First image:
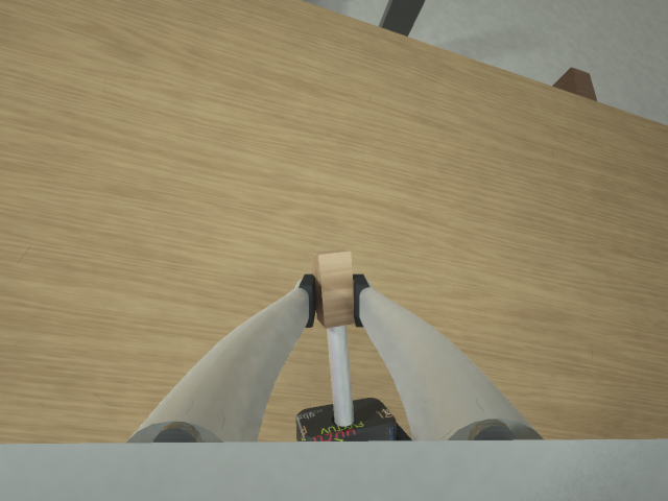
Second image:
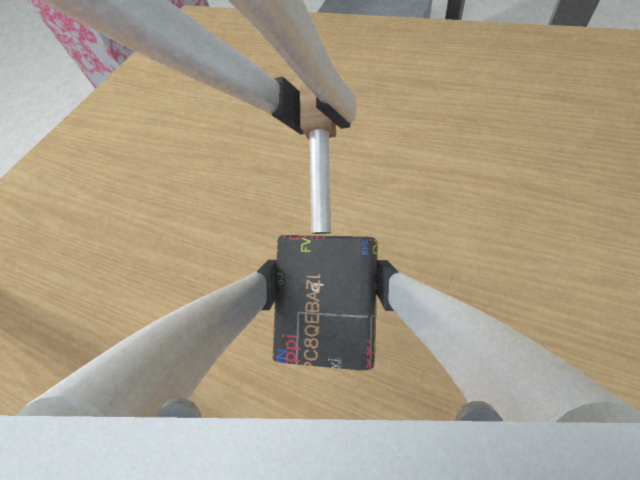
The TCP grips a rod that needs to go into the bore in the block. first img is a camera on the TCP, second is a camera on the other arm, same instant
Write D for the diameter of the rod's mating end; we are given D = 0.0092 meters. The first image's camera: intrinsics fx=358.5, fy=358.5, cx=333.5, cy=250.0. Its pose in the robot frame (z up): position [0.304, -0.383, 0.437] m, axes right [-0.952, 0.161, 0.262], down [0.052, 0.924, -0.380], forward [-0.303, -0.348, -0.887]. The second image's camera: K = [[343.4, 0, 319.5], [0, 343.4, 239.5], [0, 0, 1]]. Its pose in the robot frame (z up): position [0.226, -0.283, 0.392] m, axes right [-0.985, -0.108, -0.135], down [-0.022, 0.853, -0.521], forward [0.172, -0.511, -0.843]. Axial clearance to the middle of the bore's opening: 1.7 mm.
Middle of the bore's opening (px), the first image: (343, 419)
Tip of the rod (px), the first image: (344, 420)
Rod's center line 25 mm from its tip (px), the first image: (340, 369)
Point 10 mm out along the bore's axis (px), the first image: (343, 399)
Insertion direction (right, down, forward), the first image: [0.02, 0.99, 0.11]
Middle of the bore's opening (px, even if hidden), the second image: (324, 237)
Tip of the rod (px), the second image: (321, 232)
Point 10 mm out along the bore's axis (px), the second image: (324, 216)
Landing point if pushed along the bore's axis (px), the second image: (321, 236)
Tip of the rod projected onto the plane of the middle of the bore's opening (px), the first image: (344, 423)
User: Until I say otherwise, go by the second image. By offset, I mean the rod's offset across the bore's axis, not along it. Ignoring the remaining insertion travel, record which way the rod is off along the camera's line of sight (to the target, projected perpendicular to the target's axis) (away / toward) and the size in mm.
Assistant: Toward, 3.5 mm
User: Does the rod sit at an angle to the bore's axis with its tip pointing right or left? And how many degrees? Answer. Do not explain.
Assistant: 3 degrees right
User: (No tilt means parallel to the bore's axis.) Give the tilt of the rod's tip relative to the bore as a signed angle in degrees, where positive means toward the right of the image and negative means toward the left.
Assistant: +3°
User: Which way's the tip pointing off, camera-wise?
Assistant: Toward the camera.
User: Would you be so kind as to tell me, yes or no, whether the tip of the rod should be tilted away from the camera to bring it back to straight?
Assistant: Yes
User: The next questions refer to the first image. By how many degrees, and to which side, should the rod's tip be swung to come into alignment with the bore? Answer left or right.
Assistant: 4 degrees, left
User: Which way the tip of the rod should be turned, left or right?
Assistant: It should be turned to the left.
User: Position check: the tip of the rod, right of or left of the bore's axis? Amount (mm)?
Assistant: 0.4 mm right
